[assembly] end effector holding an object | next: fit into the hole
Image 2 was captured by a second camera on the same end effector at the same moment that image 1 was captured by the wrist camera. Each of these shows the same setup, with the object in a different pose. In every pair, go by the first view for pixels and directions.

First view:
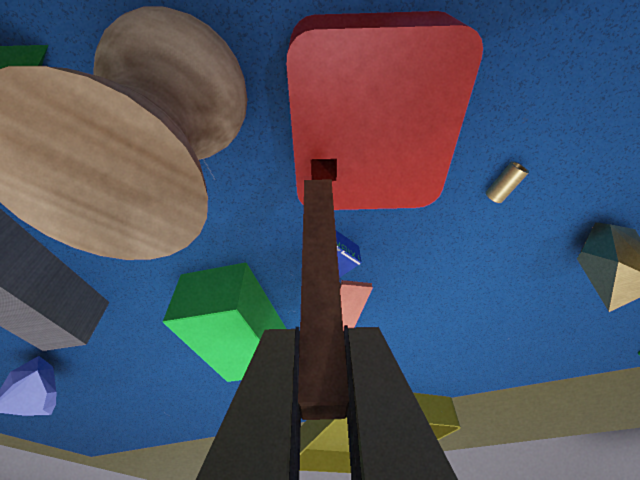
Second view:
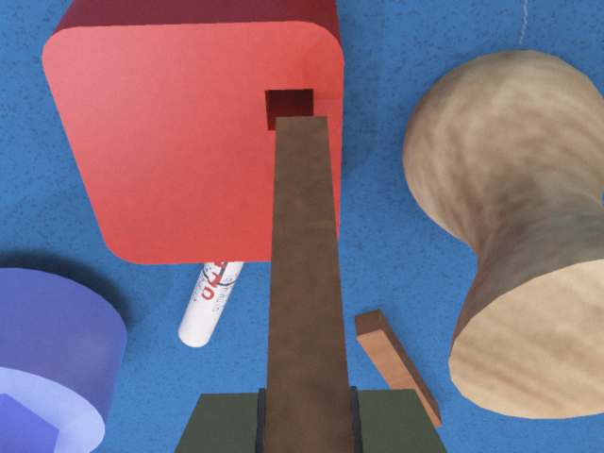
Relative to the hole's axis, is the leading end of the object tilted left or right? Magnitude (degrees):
0°
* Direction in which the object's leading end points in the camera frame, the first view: [-0.02, -0.71, 0.71]

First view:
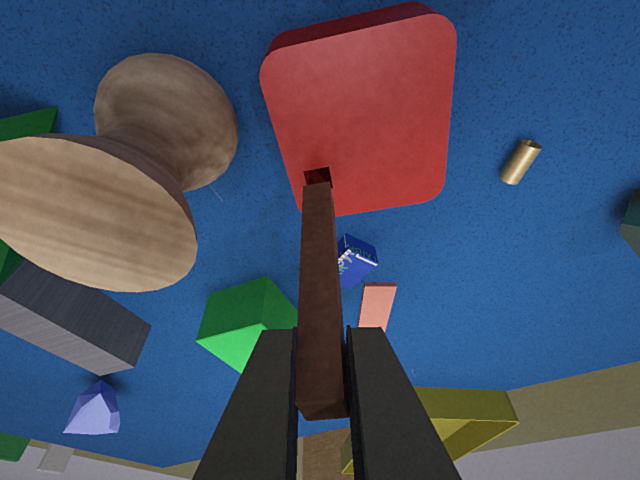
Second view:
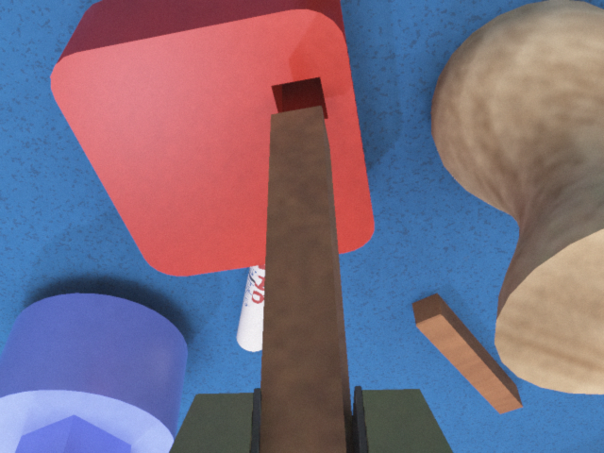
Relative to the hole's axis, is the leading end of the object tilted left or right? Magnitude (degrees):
0°
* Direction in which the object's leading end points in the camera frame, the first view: [-0.01, -0.69, 0.73]

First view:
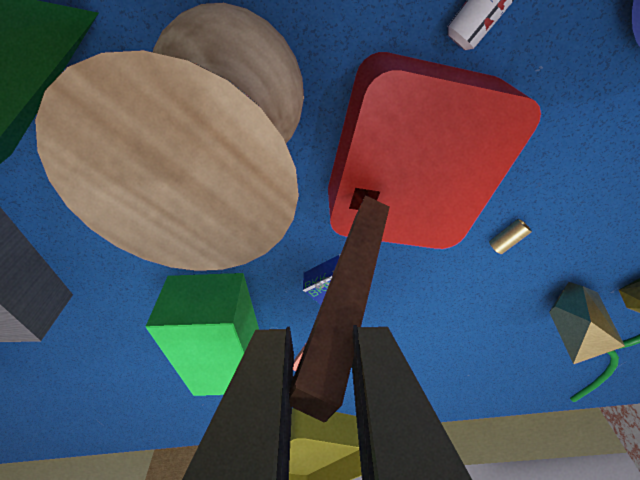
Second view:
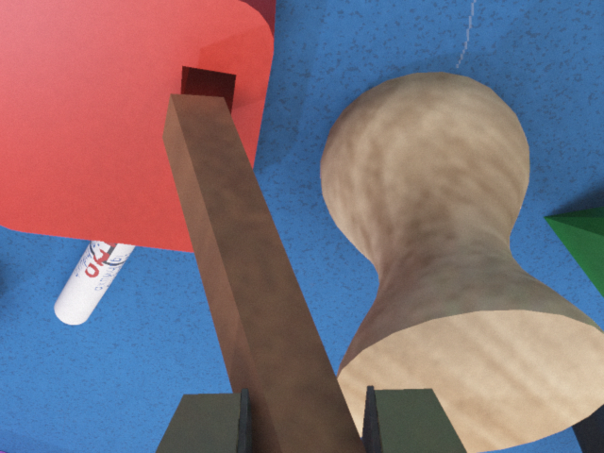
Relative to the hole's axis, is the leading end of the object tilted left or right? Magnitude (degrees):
Right, 16°
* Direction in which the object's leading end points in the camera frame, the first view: [0.29, -0.59, 0.76]

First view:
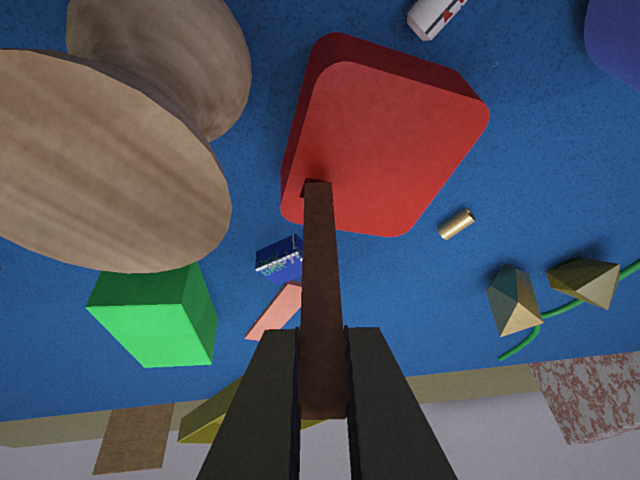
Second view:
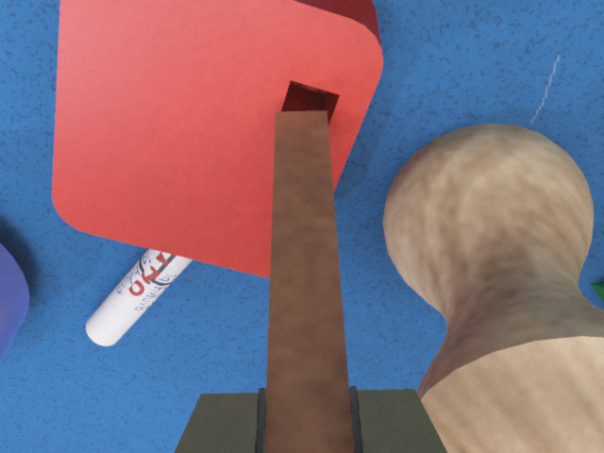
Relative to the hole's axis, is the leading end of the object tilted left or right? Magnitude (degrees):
Right, 3°
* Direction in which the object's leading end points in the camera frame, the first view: [-0.01, -0.69, 0.72]

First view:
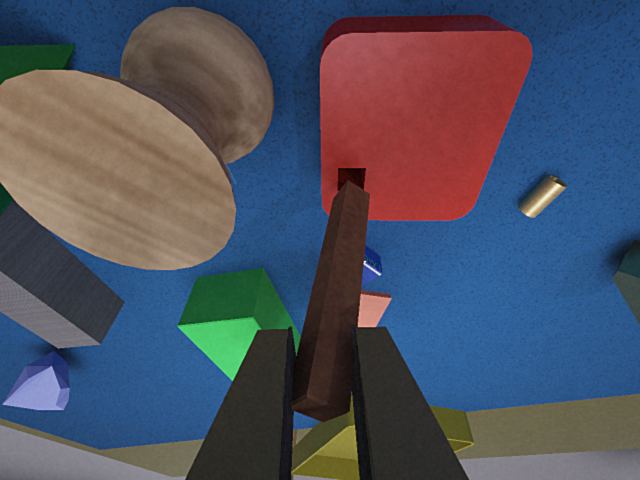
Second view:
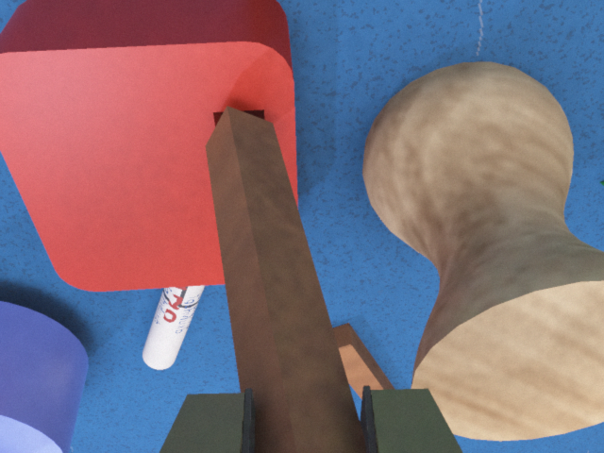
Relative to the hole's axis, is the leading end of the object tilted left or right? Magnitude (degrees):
Right, 8°
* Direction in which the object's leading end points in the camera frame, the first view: [0.17, -0.68, 0.72]

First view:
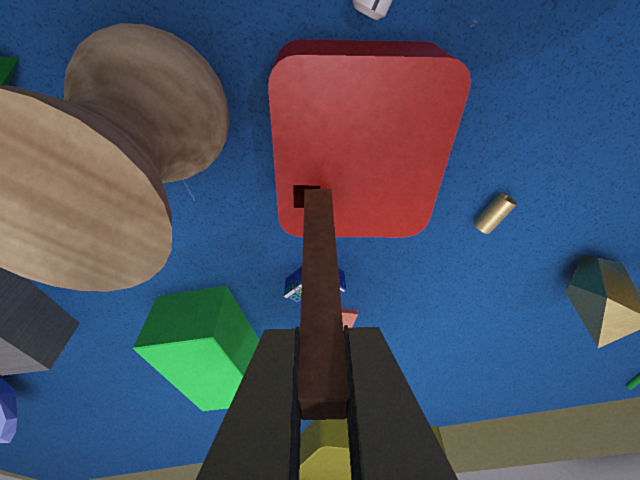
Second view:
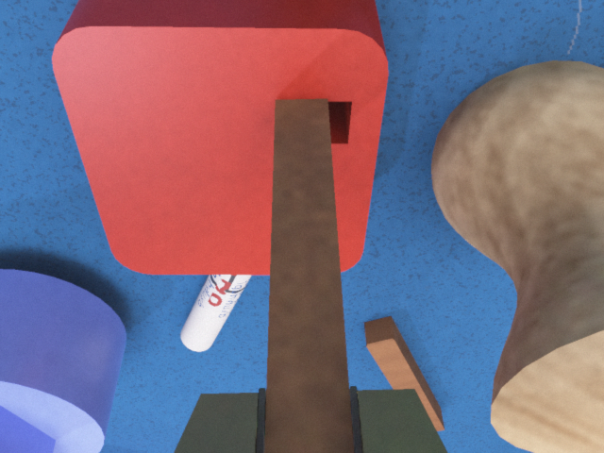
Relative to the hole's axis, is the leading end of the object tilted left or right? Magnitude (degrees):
0°
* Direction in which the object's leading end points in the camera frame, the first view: [-0.02, -0.66, 0.75]
